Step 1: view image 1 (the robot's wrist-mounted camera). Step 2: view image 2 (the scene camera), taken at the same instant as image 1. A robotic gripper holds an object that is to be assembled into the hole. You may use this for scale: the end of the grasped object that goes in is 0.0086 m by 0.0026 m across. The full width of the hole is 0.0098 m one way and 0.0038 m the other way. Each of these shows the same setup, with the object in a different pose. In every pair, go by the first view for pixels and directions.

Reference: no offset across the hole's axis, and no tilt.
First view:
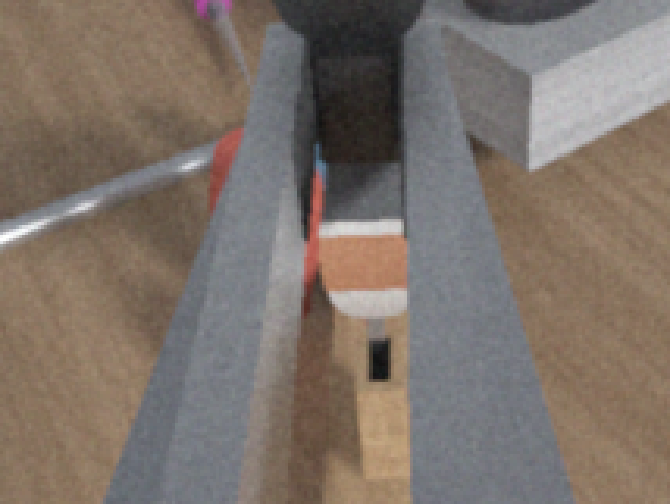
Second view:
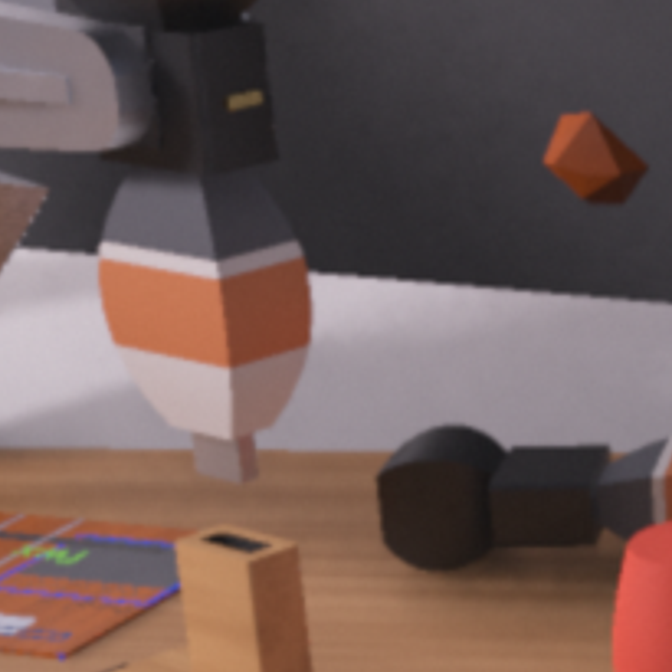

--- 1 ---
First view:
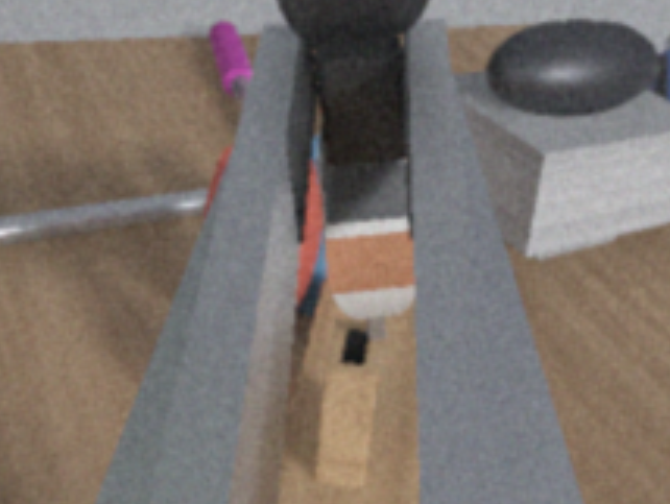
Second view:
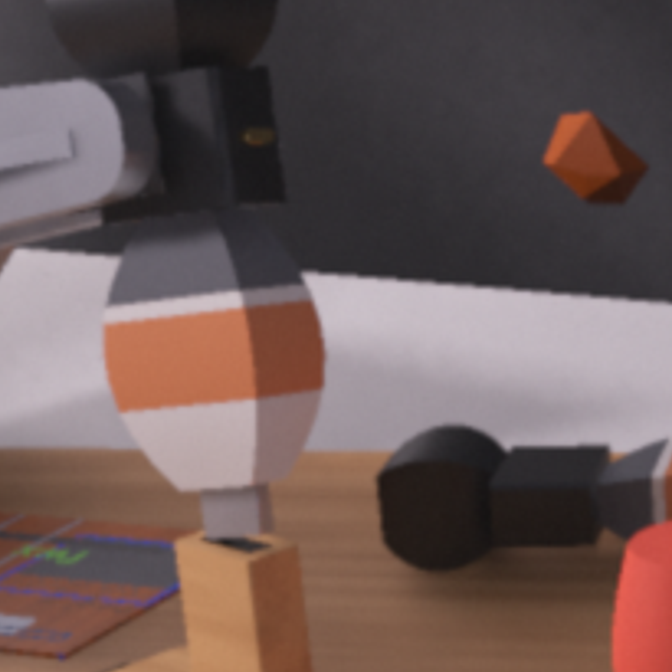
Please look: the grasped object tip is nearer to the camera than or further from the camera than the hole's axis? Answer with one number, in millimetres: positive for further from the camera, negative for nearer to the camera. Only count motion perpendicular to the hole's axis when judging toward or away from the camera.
4
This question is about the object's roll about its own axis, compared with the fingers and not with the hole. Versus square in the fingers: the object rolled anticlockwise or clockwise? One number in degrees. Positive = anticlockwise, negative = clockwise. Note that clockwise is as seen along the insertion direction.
6
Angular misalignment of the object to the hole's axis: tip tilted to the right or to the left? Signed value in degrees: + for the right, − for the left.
8
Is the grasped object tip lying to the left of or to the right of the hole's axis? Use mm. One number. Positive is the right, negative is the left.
3
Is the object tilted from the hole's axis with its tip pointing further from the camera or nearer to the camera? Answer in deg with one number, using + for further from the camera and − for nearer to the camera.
11
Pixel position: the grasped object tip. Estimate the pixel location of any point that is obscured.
x=375, y=321
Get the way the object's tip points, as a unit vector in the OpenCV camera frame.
[0.00, 0.78, 0.62]
